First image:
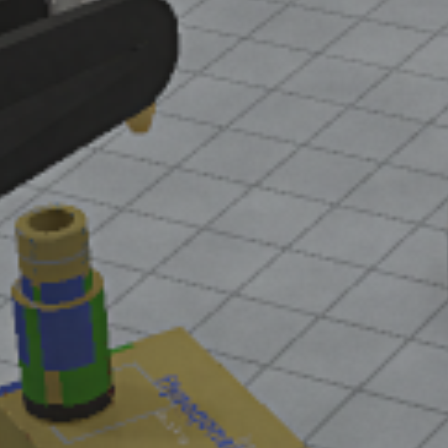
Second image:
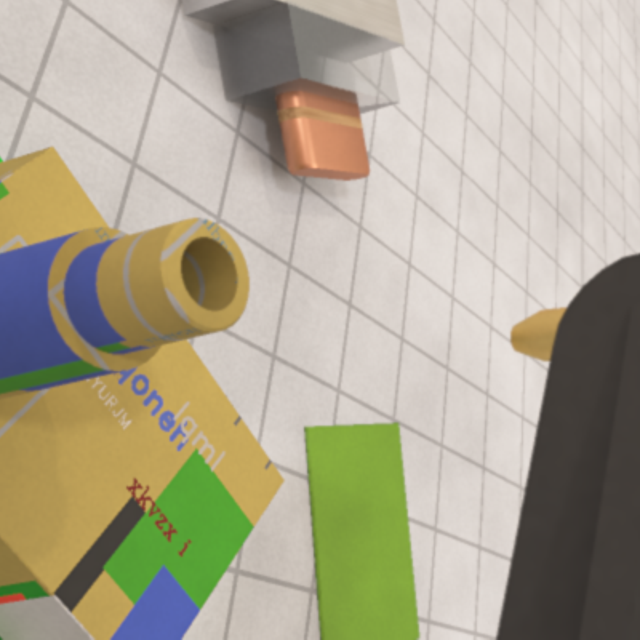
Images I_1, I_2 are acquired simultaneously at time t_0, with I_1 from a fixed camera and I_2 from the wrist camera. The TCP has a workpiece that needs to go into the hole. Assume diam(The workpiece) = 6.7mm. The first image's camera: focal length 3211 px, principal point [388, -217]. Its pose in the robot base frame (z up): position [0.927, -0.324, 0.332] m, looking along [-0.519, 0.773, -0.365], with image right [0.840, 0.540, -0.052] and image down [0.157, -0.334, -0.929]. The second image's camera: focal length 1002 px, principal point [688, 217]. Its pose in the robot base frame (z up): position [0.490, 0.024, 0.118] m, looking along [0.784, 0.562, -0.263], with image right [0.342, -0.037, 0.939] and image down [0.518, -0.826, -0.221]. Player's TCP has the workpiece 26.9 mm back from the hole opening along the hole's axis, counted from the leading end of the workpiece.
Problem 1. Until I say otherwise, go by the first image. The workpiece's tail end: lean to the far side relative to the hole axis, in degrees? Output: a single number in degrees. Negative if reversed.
-5

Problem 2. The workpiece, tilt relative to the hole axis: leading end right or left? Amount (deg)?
right, 3 degrees

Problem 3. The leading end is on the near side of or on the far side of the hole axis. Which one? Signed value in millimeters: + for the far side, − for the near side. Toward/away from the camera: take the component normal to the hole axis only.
-18

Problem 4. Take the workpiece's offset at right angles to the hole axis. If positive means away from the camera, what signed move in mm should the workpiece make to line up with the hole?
+18 mm

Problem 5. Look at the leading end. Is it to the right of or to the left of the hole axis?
right

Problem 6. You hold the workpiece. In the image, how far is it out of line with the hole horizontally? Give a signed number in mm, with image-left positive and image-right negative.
-18 mm
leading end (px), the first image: [140, 129]
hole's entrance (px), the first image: [50, 220]
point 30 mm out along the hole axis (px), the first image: [36, 81]
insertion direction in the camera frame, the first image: [0.05, 0.93, 0.37]
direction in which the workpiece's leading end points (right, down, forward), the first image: [0.09, 0.89, 0.46]
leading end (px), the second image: [516, 338]
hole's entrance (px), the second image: [210, 273]
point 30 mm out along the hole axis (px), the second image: [432, 217]
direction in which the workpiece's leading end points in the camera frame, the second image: [-0.95, 0.12, 0.30]
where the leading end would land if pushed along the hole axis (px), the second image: [341, 375]
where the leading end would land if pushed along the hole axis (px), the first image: [151, 256]

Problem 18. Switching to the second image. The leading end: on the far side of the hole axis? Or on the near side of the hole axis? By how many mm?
far side, 20 mm

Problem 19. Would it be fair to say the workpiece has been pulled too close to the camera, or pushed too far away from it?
pushed
